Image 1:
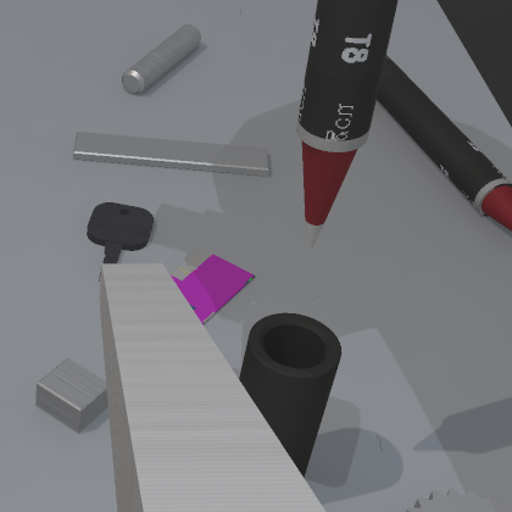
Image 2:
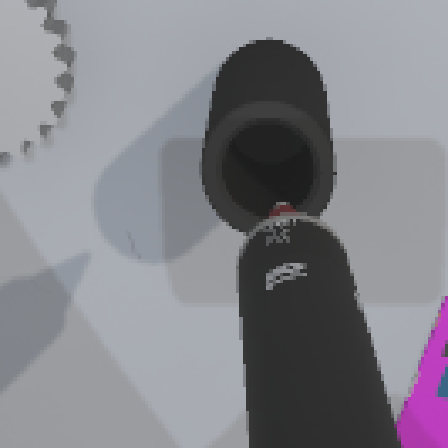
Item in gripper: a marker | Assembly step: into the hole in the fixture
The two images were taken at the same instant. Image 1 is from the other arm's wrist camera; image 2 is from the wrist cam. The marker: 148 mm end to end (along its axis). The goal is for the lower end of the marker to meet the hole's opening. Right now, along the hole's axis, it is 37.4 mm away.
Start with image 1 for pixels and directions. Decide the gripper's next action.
Tilt the marker's rear end 3° right, pivoting on its leading end. Shift the marker 2.6 mm right and 3.8 mm away from the camera. Then push it straight in.
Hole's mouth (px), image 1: (295, 343)
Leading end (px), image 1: (310, 246)
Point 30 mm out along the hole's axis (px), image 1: (316, 261)
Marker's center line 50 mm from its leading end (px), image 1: (343, 73)
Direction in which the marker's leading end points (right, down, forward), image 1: [0.02, 0.74, 0.67]
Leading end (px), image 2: (281, 206)
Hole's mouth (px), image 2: (268, 172)
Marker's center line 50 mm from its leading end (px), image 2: (299, 305)
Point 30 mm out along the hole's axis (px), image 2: (267, 217)
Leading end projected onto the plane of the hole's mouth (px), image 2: (281, 151)
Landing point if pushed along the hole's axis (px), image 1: (283, 349)
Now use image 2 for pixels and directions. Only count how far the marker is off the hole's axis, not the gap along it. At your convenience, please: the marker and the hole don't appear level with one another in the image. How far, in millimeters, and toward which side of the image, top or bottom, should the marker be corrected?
Toward the bottom, 3.9 mm
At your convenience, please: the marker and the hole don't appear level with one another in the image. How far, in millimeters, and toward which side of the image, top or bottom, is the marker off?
Toward the top, 3.9 mm
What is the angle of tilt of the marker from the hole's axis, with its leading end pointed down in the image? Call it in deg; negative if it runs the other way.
0
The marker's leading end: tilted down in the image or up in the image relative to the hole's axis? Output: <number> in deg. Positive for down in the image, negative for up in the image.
0
